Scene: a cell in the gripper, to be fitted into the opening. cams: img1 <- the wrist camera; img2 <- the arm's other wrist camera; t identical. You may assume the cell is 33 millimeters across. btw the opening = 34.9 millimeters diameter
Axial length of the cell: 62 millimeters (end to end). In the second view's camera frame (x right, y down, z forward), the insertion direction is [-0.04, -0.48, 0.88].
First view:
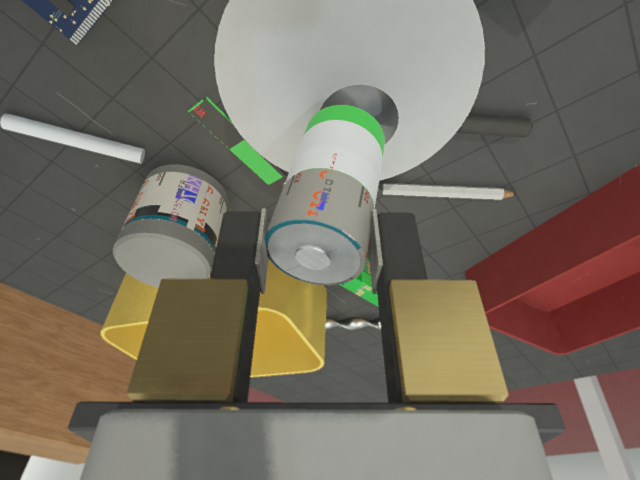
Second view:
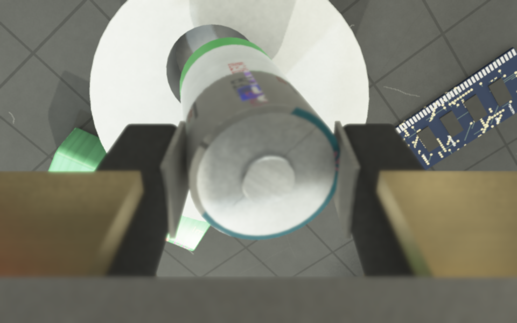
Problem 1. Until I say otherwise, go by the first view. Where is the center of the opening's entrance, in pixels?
x=358, y=121
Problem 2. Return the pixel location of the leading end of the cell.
x=344, y=140
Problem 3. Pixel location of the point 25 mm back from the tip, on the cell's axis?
x=333, y=180
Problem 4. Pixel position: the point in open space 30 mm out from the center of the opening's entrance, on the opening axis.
x=359, y=167
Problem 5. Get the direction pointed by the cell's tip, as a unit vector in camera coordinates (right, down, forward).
[0.20, -0.75, 0.63]
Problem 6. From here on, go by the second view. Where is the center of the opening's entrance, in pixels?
x=214, y=73
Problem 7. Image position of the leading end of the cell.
x=229, y=87
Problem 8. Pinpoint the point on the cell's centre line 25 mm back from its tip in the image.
x=241, y=114
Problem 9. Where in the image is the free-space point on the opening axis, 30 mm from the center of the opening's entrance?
x=209, y=102
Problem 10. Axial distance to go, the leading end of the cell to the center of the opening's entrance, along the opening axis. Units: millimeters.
14 mm
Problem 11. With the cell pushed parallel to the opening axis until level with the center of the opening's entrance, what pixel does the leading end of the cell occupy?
x=230, y=74
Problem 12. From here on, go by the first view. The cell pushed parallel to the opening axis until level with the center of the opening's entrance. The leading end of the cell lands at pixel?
x=344, y=120
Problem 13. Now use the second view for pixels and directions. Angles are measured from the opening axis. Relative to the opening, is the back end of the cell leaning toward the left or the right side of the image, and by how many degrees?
Toward the right side, 9 degrees
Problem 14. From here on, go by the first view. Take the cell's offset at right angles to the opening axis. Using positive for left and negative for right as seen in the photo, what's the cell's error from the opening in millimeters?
+6 mm
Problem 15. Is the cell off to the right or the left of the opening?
It's off to the left.
